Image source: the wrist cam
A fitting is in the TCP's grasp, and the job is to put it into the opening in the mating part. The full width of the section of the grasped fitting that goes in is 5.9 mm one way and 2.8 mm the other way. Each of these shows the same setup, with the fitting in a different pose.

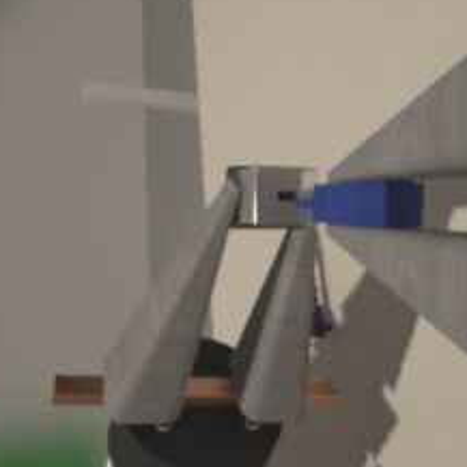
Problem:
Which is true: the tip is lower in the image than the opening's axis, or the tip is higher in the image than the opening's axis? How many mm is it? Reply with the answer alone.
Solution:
Lower, 2.7 mm

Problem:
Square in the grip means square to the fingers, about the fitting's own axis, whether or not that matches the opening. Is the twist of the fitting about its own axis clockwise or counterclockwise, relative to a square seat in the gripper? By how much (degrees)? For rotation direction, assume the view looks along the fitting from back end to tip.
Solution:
0°

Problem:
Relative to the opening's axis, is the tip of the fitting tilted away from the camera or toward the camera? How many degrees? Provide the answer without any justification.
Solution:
Toward, 4°

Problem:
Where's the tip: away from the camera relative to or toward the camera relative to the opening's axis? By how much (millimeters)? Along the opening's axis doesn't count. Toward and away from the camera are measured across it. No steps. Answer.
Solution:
Away, 2.5 mm

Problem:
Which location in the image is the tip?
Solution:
(304, 204)

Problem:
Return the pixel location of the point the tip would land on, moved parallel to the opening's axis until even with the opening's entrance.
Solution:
(297, 204)

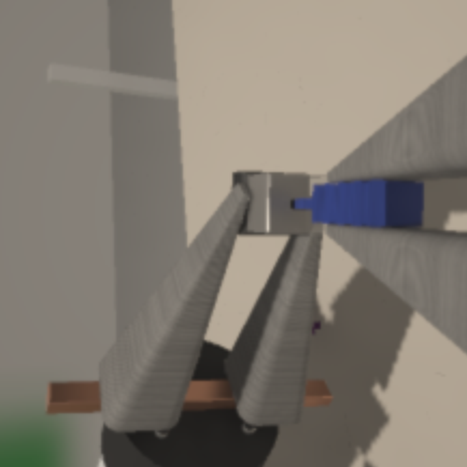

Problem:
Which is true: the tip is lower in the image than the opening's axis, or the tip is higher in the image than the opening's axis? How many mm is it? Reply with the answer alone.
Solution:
0.0 mm

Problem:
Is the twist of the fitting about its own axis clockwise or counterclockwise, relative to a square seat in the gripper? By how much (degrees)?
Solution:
0°

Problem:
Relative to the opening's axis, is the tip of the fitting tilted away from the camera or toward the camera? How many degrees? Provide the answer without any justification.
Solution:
0°

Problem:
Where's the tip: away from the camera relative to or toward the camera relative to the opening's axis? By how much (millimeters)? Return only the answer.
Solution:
0.0 mm

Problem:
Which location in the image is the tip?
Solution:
(304, 204)

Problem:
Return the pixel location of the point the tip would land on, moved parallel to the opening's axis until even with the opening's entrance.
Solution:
(300, 204)

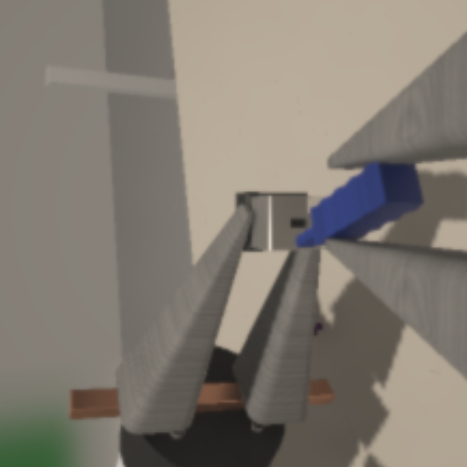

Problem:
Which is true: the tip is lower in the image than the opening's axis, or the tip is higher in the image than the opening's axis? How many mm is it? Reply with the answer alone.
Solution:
Lower, 5.3 mm

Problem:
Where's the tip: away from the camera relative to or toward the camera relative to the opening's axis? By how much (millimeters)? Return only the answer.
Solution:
Toward, 5.4 mm

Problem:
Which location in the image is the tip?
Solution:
(305, 242)

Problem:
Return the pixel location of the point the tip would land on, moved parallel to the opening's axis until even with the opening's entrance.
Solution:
(281, 238)

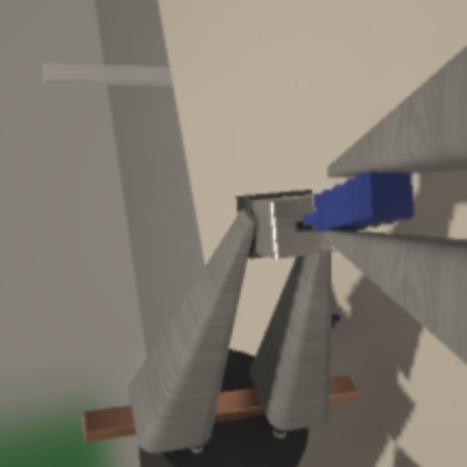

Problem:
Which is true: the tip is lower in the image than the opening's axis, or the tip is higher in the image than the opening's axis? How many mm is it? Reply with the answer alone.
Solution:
Higher, 1.8 mm

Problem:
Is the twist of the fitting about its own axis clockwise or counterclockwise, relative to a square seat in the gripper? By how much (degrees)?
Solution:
0°

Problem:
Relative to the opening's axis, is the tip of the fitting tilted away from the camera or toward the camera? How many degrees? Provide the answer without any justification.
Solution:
Away, 7°

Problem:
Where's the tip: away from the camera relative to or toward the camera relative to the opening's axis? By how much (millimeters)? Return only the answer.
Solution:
Toward, 0.2 mm

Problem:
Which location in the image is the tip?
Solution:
(313, 220)

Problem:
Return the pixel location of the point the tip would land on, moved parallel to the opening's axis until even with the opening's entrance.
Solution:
(305, 219)

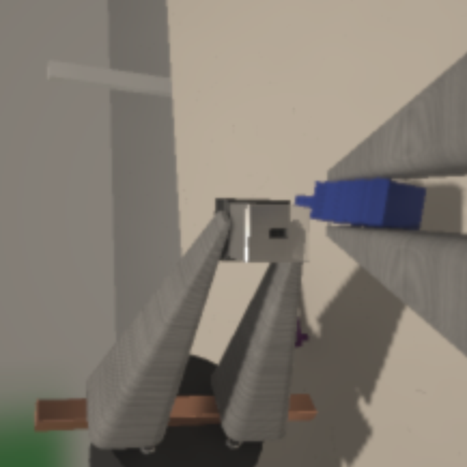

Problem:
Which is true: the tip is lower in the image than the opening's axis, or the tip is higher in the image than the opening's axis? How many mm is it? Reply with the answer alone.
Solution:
Higher, 9.3 mm

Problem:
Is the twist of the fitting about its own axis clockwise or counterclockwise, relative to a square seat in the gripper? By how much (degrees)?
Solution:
Clockwise, 9°

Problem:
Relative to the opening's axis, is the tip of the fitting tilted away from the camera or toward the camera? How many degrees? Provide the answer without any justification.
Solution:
0°

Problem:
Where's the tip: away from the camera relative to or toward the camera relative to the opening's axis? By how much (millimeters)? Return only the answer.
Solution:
Away, 3.4 mm

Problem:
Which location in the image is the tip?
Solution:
(304, 202)

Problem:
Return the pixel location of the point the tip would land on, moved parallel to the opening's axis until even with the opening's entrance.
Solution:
(292, 201)

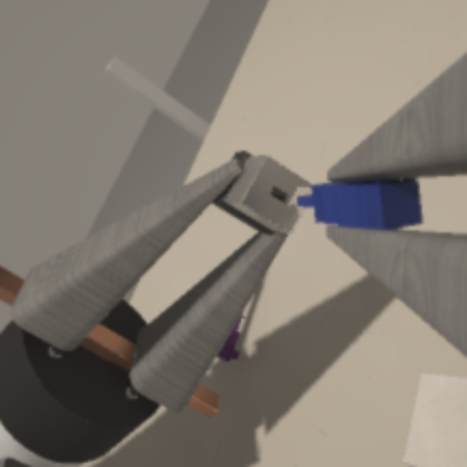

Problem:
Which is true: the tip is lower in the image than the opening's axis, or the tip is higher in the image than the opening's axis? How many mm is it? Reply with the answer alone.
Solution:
Lower, 1.0 mm

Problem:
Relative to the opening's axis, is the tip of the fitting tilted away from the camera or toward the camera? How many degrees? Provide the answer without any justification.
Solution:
Away, 2°

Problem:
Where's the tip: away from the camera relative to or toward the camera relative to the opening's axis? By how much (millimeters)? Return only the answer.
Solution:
Away, 1.0 mm

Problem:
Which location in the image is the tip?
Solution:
(306, 200)

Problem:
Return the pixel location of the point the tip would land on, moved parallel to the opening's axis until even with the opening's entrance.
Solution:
(282, 198)

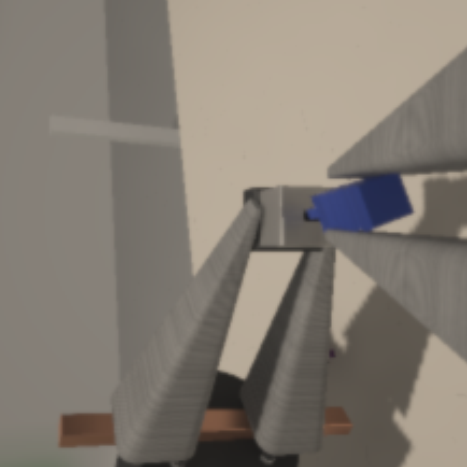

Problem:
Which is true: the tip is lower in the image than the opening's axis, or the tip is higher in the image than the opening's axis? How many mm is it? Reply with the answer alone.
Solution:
Higher, 1.1 mm

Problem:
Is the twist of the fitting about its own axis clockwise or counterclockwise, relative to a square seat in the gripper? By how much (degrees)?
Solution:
Counterclockwise, 22°

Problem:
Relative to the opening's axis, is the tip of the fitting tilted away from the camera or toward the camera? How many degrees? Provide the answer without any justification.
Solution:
Away, 10°

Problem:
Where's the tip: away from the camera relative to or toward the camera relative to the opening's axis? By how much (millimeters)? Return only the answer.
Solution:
Away, 0.6 mm

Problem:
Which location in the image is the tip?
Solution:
(317, 211)

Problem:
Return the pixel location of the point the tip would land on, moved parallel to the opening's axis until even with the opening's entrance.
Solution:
(314, 211)

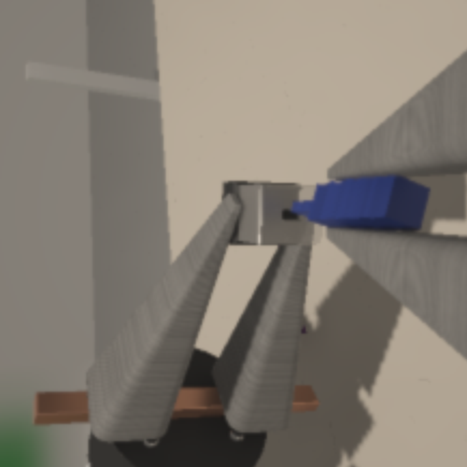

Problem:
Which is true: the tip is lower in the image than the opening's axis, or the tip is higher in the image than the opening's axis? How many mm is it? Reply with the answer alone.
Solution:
Higher, 1.5 mm

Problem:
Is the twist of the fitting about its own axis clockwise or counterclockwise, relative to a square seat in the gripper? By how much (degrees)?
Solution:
Clockwise, 17°

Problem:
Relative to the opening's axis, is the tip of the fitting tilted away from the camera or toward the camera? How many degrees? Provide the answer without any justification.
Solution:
0°

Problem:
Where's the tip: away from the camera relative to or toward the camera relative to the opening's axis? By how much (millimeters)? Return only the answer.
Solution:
Away, 0.7 mm

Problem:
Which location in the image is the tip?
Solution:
(300, 209)

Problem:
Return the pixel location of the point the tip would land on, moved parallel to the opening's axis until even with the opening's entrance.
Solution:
(294, 209)
